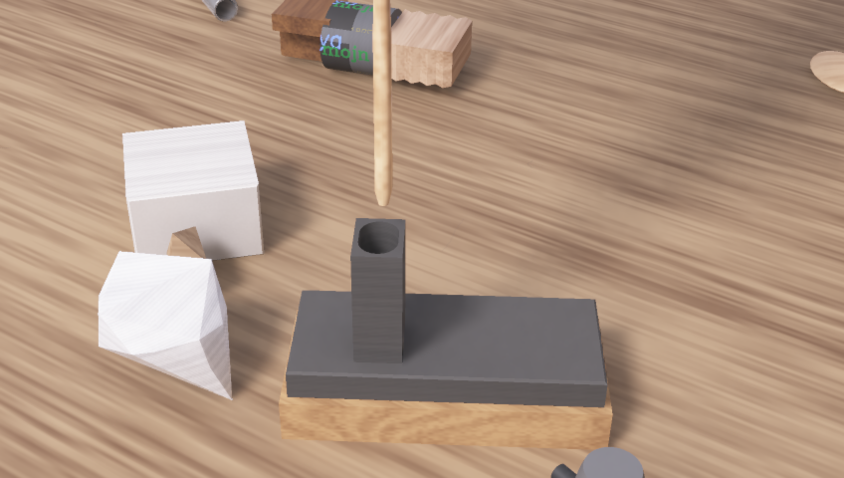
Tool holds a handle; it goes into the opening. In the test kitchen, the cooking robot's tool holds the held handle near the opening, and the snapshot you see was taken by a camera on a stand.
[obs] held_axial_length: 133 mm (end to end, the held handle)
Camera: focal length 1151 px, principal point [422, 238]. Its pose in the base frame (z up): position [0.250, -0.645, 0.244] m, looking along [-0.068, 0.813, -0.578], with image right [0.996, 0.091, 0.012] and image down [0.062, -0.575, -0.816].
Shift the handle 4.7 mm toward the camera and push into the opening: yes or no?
No. Swing the handle's rear end 12.1° toward the camera, pivoting on its bottom. Then make that move, and guide it straight in.

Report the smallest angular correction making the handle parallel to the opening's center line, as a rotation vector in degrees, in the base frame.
[12, 2, 0]

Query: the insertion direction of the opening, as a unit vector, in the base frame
[0.00, 0.00, -1.00]

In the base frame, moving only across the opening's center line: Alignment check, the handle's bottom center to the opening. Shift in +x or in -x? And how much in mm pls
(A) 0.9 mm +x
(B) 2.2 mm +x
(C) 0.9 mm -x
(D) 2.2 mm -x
C

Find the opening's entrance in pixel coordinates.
[378, 237]

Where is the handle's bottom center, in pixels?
[383, 202]

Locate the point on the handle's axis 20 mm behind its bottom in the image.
[383, 132]

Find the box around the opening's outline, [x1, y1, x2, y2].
[358, 221, 399, 253]

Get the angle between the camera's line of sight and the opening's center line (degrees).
54.8

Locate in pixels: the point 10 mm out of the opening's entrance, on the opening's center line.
[378, 207]

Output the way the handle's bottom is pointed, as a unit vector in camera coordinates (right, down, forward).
[0.00, 0.92, 0.39]

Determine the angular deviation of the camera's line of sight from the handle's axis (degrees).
68.6

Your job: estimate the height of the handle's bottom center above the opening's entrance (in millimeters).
8.4

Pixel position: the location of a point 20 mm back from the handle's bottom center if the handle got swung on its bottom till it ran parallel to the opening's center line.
[383, 139]

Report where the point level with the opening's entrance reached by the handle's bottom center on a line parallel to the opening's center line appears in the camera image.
[384, 227]
